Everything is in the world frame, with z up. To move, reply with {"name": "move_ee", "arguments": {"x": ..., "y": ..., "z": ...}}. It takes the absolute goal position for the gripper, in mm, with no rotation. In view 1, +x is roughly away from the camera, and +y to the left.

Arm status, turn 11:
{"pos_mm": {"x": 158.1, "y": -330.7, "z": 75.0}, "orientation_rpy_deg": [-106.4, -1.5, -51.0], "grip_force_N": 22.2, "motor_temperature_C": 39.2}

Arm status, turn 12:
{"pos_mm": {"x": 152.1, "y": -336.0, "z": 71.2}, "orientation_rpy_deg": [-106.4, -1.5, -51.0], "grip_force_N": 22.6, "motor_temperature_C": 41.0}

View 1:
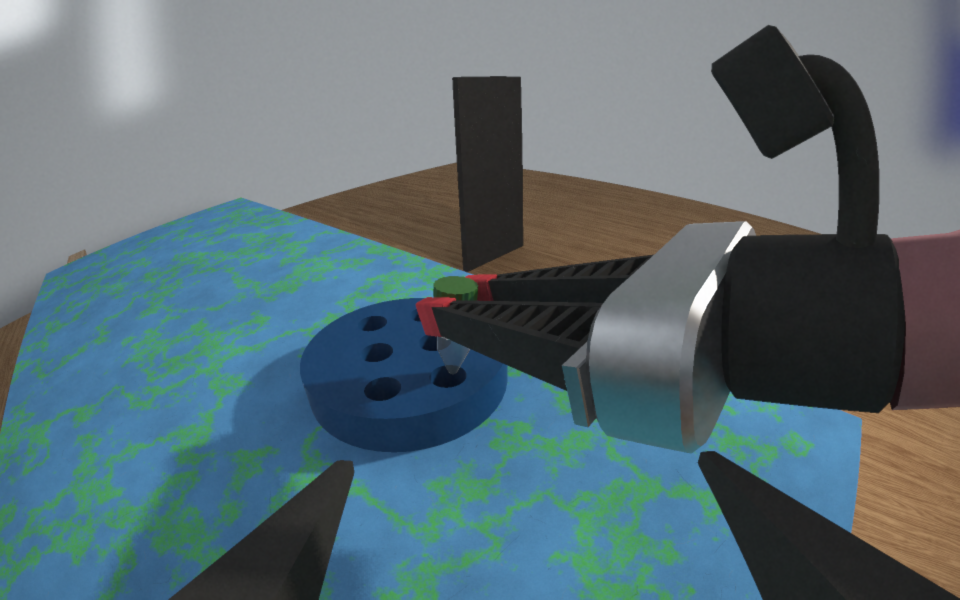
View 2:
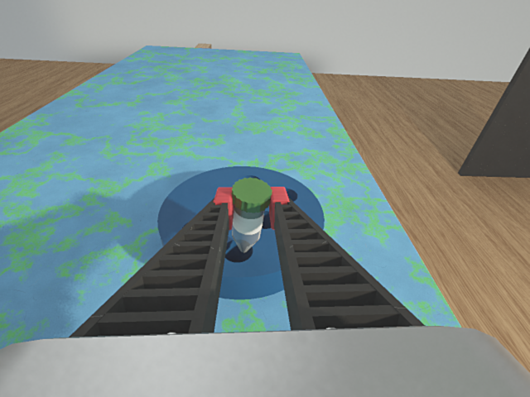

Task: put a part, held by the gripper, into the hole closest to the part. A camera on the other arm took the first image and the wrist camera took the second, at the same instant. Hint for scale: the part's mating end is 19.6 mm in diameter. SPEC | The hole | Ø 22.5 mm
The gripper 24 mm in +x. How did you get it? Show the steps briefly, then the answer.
Now at {"x": 152.1, "y": -336.0, "z": 71.2}
Move by {"x": 24.0, "y": 0.0, "z": 0.0}
x: 152.1 + 24.0 = 176.1
y: -336.0 + 0.0 = -336.0
z: 71.2 + 0.0 = 71.2
So: {"name": "move_ee", "arguments": {"x": 176.1, "y": -336.0, "z": 71.2}}
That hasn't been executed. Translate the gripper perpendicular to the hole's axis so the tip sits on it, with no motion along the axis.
{"name": "move_ee", "arguments": {"x": 149.2, "y": -332.8, "z": 71.2}}
